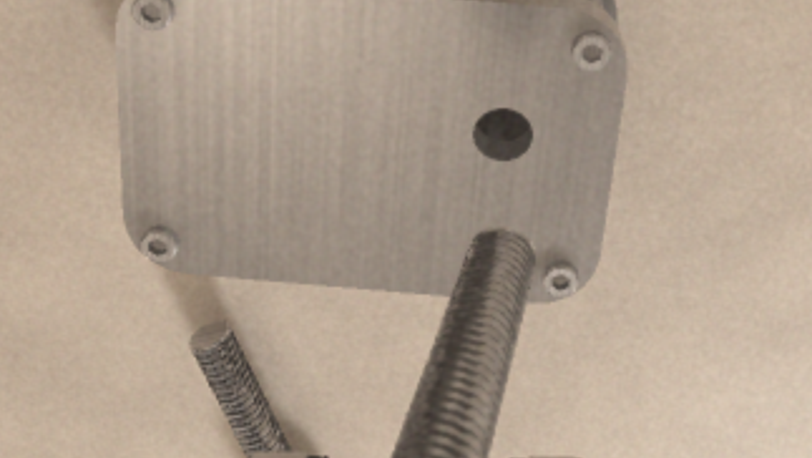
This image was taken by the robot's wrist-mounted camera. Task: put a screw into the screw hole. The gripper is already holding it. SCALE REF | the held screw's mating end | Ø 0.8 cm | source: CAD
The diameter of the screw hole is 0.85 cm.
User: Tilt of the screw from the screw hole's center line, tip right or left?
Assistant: Right
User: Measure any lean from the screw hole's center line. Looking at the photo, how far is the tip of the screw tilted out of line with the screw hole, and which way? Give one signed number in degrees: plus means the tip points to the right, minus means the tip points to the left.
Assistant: 8°
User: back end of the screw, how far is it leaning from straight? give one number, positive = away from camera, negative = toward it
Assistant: -5°
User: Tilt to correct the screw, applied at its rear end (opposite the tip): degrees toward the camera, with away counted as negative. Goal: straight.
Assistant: -5°
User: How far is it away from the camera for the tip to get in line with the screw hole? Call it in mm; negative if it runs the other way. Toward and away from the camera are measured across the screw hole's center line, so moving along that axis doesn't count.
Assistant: 3.1
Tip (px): (502, 255)
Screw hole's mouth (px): (502, 134)
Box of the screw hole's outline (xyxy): [472, 108, 532, 161]
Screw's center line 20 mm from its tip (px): (470, 360)
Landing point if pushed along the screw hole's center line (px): (506, 115)
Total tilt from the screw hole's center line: 9 degrees
